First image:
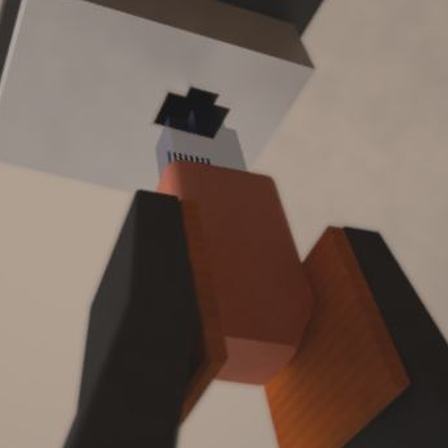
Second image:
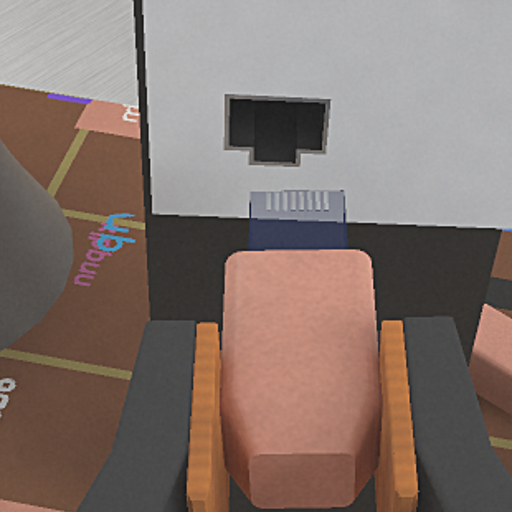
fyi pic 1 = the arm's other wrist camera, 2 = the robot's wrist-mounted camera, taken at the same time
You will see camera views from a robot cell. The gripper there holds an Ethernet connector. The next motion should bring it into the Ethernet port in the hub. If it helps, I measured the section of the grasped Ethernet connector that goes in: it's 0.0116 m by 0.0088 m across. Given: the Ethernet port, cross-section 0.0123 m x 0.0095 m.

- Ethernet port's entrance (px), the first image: x=191, y=115
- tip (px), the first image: x=194, y=138
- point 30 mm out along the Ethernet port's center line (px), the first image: x=215, y=232
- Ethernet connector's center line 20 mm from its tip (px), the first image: x=212, y=223
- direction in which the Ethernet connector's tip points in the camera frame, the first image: [0.01, -0.70, 0.71]
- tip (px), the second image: x=297, y=211
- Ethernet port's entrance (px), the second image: x=276, y=124
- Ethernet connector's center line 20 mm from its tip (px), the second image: x=299, y=322
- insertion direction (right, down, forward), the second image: [-0.02, -0.76, 0.65]
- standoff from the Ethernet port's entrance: 12.6 mm
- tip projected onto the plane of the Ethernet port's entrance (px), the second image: x=296, y=150
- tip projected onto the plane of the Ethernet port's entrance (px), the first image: x=185, y=95

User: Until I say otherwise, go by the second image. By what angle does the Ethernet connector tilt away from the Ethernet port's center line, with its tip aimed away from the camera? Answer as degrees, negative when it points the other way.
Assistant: 0

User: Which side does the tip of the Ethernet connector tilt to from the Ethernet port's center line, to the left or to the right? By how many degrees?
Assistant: 0°

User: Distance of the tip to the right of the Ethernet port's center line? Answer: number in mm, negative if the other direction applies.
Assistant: +2.6

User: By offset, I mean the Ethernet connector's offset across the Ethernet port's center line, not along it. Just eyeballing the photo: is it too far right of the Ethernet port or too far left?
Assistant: It's too far right.

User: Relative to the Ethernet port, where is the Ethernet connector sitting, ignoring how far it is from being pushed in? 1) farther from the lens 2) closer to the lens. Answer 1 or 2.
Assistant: 1

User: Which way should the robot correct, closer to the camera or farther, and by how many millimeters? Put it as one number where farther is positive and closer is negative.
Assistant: -4.0 mm

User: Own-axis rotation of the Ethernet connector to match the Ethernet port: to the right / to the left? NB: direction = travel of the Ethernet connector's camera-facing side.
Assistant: right

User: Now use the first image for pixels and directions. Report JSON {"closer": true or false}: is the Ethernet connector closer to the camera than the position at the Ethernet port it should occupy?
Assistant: {"closer": true}

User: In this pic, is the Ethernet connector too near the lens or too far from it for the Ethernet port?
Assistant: Too near
